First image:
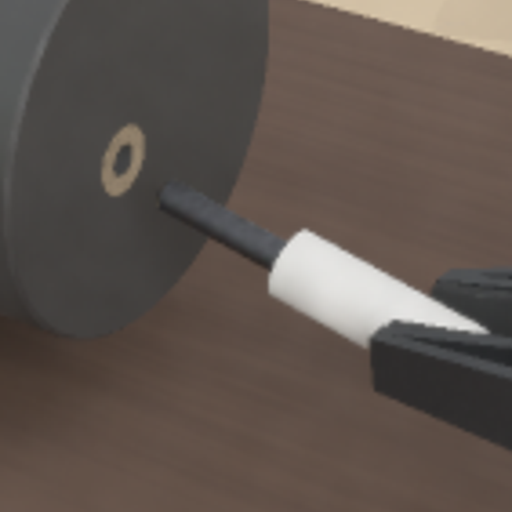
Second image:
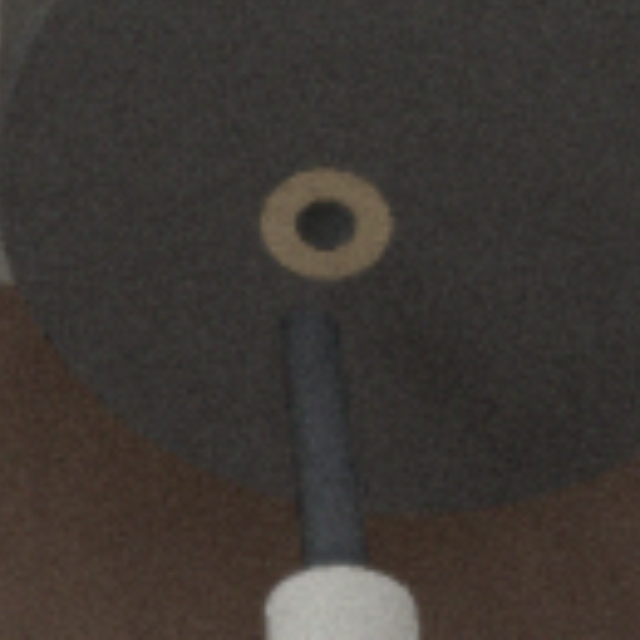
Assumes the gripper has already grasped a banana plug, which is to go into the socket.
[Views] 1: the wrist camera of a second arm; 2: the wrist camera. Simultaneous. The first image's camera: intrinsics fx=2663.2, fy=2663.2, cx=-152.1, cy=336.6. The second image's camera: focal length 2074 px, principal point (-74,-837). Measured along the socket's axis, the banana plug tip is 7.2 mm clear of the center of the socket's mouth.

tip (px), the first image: (163,192)
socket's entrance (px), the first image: (123,160)
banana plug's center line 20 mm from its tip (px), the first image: (303,270)
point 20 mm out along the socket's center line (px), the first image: (264,206)
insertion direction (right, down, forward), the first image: [-0.77, -0.31, 0.56]
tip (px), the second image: (307,318)
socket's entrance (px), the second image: (326,224)
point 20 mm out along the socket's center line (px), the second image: (367,472)
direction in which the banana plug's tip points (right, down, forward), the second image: [0.06, -0.45, 0.89]
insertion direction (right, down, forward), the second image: [0.06, -0.25, 0.97]
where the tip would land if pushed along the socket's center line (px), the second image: (295,237)
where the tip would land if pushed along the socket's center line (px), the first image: (113,175)

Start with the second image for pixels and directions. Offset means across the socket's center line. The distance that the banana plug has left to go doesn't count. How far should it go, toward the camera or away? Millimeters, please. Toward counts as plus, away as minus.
+0.8 mm

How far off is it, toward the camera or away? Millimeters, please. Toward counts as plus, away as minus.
-0.8 mm

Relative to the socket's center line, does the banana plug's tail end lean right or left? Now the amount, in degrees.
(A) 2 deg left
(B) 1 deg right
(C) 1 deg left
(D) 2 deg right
A

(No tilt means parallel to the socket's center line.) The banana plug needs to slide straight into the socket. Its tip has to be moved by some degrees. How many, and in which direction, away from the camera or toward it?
12 degrees, away from the camera.

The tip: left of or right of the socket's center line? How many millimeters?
2.2 mm left

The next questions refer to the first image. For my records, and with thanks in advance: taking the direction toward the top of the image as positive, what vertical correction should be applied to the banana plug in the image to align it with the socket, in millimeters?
+2.1 mm
